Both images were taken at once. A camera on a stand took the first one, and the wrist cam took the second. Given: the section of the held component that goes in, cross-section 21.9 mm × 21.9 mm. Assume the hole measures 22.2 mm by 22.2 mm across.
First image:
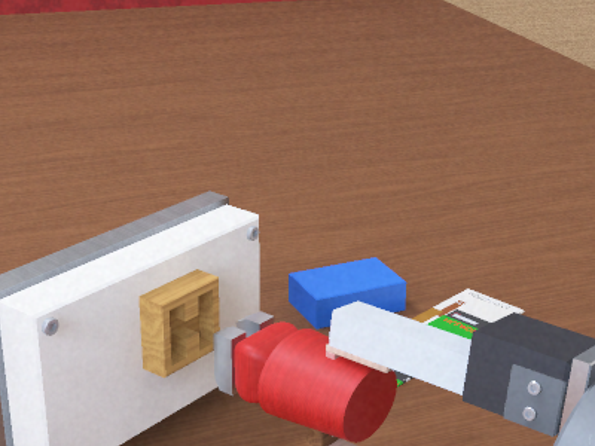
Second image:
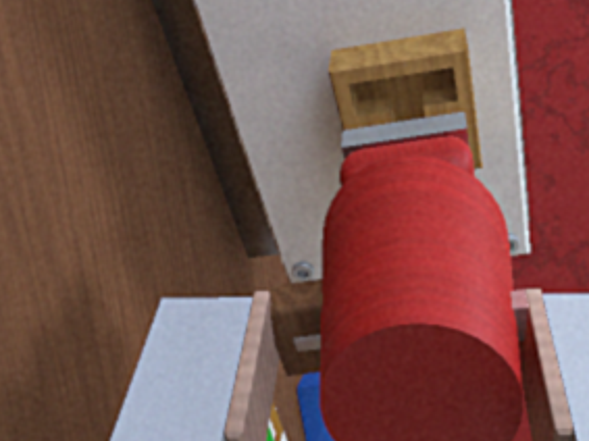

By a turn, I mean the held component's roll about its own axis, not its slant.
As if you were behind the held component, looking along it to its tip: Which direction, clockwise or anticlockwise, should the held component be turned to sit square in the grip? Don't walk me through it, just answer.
clockwise

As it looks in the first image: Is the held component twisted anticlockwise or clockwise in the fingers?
anticlockwise
